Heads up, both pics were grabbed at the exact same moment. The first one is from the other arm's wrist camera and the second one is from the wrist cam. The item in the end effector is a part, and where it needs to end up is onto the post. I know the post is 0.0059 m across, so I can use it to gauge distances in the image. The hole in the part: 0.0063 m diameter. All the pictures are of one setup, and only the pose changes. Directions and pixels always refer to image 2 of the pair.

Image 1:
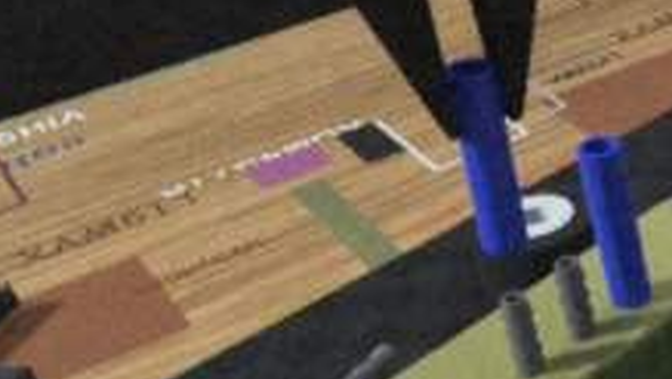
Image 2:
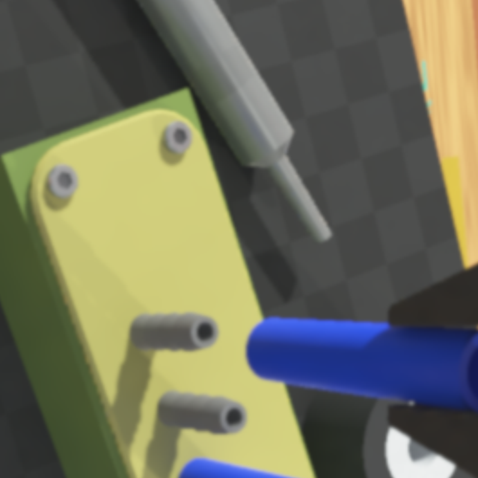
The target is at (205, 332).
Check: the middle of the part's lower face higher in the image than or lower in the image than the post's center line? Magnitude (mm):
2 mm lower

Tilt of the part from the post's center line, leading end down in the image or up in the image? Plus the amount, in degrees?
2 degrees up

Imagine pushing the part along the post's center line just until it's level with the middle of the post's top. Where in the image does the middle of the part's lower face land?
(230, 348)

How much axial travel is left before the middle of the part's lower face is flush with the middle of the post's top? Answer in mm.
9 mm

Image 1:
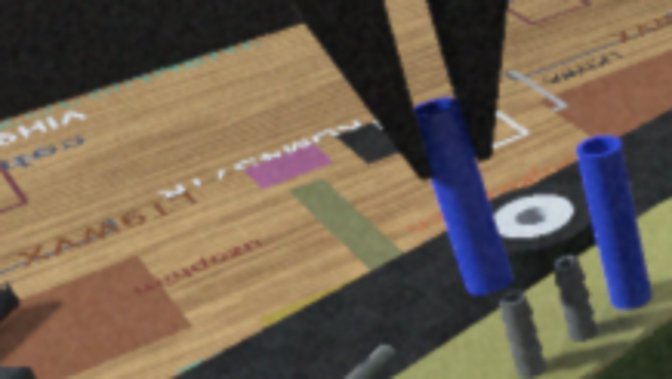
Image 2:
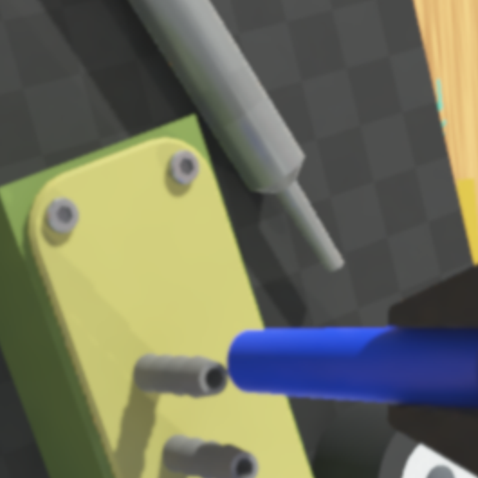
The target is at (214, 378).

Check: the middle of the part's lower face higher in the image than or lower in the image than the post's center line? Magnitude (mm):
3 mm higher

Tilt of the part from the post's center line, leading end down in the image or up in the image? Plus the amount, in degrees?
1 degree down

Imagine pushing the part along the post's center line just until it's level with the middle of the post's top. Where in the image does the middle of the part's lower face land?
(240, 361)

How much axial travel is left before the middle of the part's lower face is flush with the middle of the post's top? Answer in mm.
2 mm

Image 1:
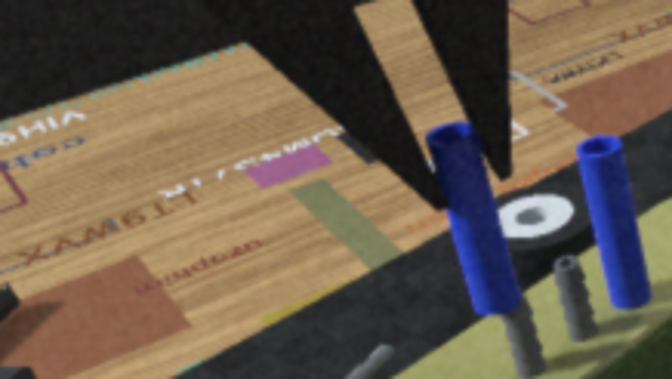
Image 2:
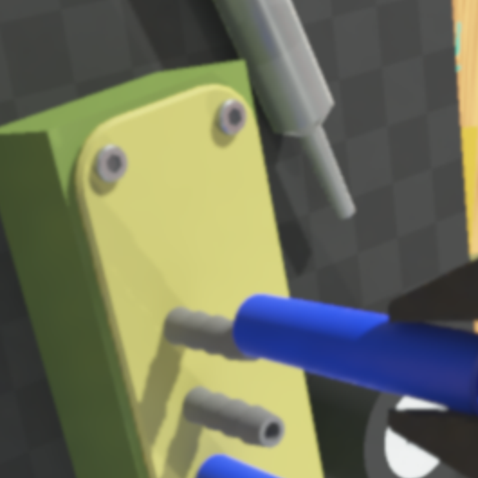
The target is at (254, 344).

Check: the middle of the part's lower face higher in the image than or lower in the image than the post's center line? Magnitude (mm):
3 mm higher

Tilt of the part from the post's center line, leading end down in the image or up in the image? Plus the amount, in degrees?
0 degrees

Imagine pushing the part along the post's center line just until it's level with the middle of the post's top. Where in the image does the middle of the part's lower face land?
(254, 324)

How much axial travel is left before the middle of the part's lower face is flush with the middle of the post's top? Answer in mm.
0 mm

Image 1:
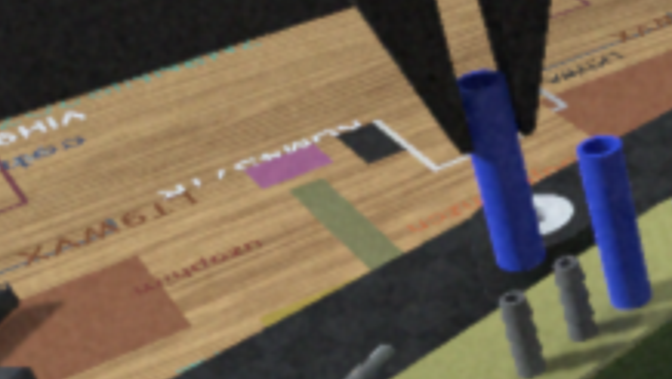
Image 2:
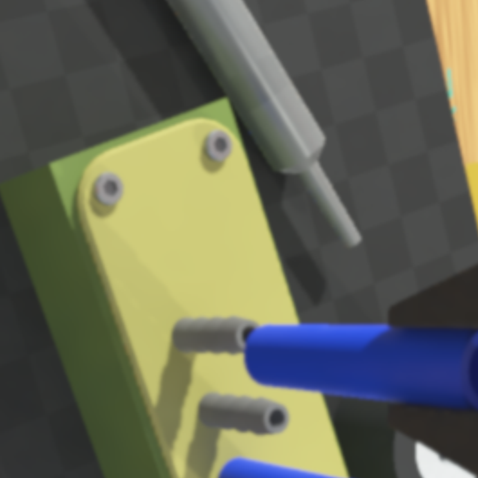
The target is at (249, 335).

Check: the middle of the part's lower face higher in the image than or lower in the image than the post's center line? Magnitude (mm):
3 mm lower

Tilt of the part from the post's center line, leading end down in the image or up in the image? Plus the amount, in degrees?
1 degree up

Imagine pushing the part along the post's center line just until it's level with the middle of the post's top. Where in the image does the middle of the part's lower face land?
(225, 353)

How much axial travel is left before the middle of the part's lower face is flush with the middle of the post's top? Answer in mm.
10 mm

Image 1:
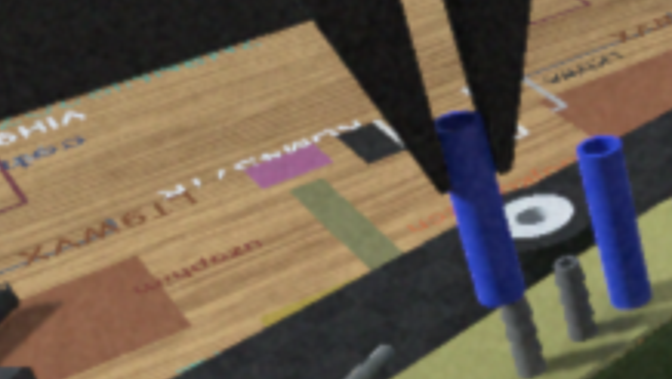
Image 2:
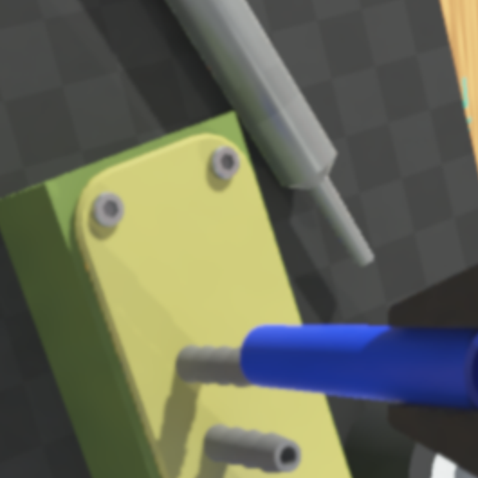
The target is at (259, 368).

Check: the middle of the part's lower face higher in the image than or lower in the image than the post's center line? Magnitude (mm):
2 mm higher

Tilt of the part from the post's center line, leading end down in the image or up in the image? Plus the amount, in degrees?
1 degree up

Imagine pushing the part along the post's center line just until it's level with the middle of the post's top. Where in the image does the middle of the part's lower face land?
(255, 355)

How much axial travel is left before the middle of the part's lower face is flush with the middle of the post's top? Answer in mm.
2 mm

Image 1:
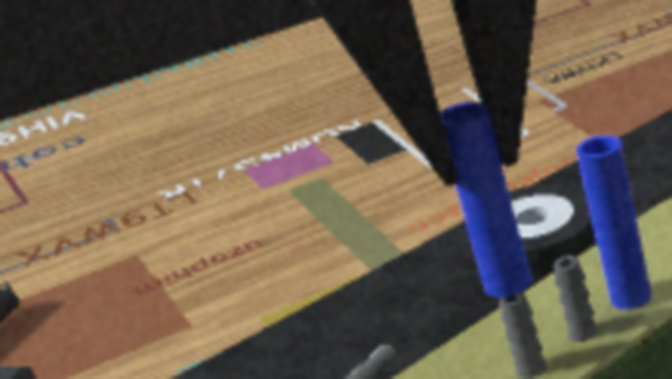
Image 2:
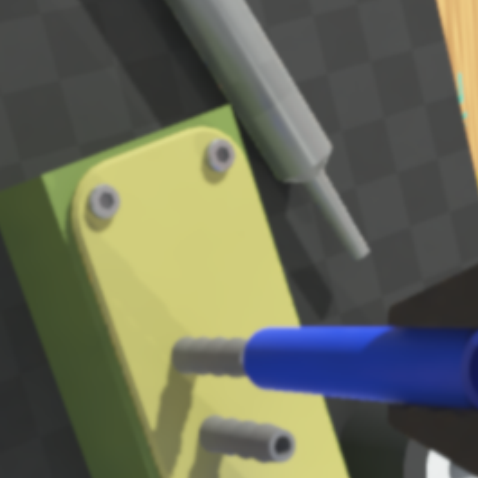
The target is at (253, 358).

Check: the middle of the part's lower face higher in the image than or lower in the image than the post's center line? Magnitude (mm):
0 mm

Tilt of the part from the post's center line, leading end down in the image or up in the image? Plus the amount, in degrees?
0 degrees

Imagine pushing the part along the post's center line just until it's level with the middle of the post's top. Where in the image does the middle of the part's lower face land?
(253, 358)

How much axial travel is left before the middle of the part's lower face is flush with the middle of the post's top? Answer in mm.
3 mm
